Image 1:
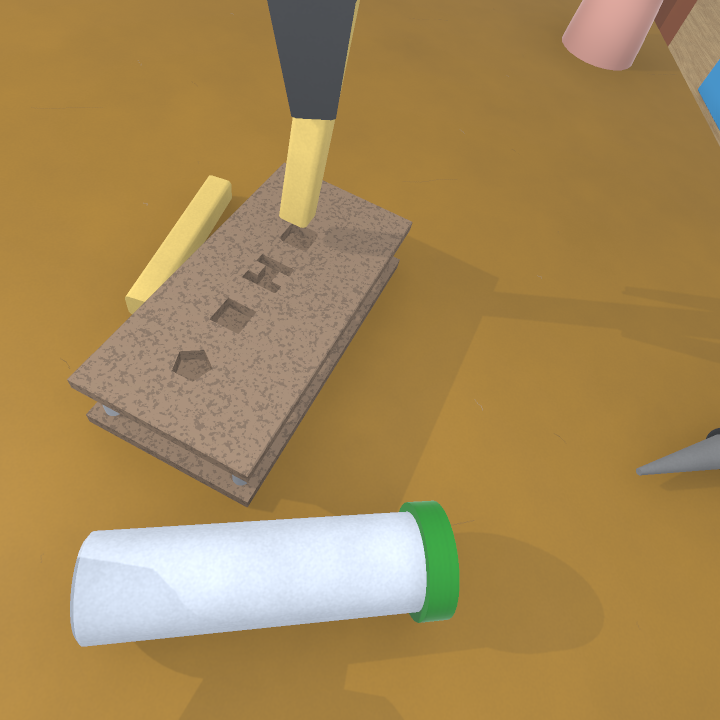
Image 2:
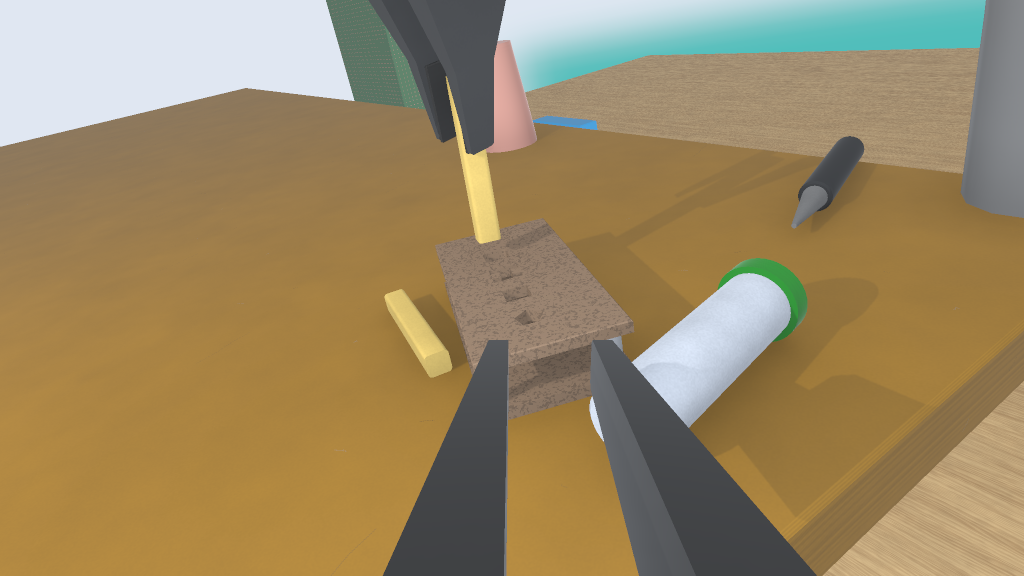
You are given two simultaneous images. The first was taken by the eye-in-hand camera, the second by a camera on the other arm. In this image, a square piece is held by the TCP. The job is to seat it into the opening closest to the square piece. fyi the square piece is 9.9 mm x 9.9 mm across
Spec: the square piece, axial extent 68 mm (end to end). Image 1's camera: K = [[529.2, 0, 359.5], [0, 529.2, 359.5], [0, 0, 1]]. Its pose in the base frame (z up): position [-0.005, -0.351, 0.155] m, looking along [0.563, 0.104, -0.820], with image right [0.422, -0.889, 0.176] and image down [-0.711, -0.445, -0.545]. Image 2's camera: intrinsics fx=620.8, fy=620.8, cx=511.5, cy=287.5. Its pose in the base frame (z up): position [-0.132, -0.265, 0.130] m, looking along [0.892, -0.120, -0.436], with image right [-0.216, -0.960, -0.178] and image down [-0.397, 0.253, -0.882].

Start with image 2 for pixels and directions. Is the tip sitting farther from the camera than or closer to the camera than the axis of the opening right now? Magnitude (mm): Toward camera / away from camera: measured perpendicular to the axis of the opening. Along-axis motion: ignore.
0 mm
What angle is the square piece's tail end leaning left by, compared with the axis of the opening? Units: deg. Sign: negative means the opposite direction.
-2
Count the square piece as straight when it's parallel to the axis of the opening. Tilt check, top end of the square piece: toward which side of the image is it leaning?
Right
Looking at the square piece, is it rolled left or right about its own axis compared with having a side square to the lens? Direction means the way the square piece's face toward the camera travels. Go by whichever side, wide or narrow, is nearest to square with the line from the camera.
right
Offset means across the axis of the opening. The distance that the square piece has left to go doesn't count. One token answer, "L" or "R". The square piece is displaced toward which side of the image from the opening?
L
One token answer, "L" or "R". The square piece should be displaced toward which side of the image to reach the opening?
R
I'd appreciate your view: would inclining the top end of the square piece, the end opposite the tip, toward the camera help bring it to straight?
Yes
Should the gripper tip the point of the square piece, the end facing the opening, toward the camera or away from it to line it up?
Away from it
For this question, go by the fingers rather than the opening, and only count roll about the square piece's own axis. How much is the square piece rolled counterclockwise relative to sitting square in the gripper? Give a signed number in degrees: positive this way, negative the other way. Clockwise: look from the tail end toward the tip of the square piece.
-25
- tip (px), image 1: (297, 214)
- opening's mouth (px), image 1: (299, 236)
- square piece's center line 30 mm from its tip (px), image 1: (311, 132)
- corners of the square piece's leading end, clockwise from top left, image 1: (290, 200), (317, 212), (304, 229), (277, 216)
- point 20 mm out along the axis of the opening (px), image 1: (304, 189)
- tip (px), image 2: (488, 238)
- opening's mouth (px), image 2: (495, 255)
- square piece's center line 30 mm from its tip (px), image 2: (476, 170)
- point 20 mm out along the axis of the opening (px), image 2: (487, 213)
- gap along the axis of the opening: 9 mm
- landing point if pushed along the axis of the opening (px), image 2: (492, 256)
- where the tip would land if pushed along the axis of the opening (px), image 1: (295, 234)
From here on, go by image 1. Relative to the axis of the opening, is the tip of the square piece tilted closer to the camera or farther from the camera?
closer
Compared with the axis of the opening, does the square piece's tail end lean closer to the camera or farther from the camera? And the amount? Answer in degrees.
farther, 2 deg
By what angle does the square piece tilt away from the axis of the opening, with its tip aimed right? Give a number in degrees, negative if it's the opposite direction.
-3
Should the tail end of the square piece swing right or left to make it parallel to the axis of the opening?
left
